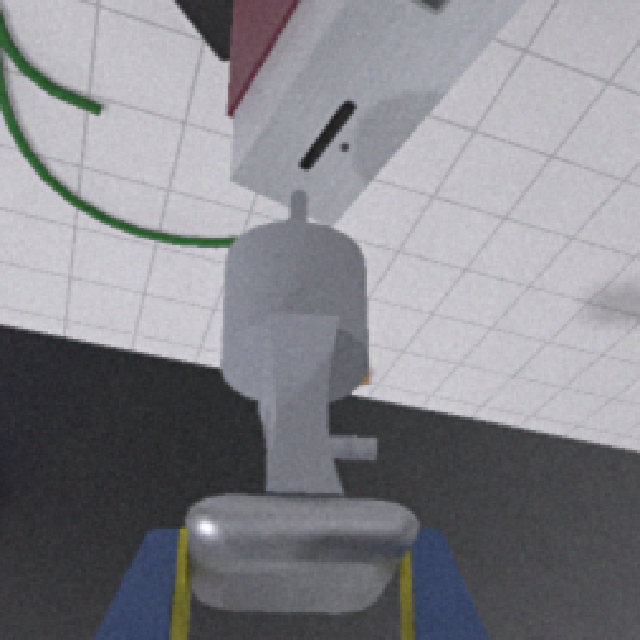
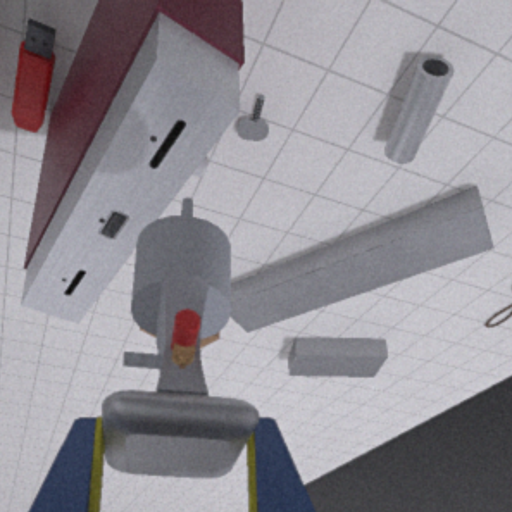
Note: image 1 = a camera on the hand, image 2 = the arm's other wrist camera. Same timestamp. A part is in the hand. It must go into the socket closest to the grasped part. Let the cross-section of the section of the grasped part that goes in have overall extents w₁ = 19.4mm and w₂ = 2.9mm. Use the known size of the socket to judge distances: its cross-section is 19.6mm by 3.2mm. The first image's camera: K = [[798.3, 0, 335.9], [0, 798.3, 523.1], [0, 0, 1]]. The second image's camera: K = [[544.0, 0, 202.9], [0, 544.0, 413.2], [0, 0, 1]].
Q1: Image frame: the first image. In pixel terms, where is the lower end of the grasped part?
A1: (295, 226)

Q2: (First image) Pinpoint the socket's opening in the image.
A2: (326, 137)

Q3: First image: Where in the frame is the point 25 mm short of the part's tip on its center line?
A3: (295, 338)

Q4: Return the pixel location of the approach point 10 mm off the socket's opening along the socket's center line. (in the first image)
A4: (326, 173)

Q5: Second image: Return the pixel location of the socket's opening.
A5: (166, 145)

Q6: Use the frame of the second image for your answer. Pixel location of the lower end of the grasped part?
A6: (184, 222)

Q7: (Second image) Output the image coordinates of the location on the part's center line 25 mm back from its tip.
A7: (181, 294)

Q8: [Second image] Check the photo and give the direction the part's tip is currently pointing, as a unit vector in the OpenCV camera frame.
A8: [0.02, -0.90, 0.43]

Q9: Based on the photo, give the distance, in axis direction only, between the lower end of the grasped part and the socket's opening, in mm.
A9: 27 mm

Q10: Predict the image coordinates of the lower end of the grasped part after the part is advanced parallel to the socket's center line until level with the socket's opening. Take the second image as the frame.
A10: (186, 154)

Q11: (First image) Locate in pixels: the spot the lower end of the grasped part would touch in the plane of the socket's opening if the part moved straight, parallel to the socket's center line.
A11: (297, 123)

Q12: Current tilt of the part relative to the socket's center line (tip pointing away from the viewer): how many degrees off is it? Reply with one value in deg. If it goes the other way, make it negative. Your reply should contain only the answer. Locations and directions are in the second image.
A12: 1

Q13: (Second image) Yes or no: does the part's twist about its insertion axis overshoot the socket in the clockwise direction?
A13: No

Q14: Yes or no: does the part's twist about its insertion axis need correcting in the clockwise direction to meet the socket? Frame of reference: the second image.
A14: Yes

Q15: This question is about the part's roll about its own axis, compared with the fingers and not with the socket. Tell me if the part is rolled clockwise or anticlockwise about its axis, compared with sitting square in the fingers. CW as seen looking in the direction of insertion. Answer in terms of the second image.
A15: clockwise

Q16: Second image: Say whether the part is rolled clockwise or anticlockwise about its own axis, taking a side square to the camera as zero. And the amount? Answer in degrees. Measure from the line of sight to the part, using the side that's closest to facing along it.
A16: clockwise, 4 degrees

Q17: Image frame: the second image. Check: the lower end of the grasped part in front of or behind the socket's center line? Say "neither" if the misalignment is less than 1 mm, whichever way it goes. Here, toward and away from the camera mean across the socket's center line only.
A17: behind

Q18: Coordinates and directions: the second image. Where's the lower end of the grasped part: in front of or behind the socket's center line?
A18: behind

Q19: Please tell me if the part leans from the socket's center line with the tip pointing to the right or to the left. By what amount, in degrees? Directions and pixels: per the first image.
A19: left, 1 degree
